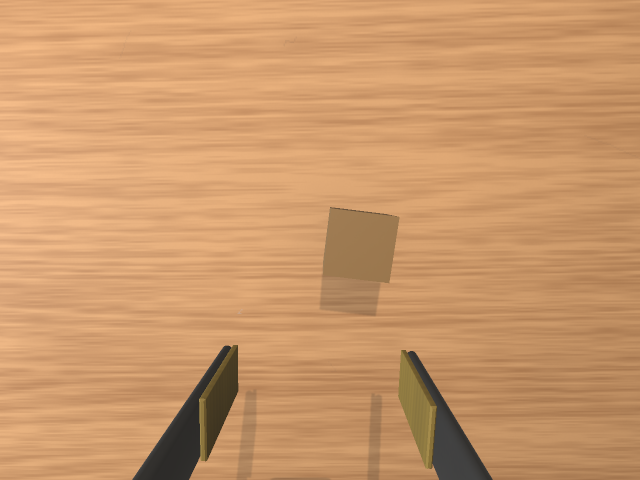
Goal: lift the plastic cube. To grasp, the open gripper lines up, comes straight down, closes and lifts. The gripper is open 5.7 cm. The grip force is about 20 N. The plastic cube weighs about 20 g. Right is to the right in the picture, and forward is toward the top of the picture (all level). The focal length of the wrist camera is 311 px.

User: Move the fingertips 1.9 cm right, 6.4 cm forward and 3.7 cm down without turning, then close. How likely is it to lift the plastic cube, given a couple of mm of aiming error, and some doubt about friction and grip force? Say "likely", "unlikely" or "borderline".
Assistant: unlikely

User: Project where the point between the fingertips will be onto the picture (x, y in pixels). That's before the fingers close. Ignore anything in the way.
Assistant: [362, 189]

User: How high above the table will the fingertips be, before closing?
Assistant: 1.6 cm

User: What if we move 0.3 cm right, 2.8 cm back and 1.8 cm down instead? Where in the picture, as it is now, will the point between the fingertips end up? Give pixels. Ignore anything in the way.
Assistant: [327, 409]

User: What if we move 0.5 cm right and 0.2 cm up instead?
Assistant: [334, 373]
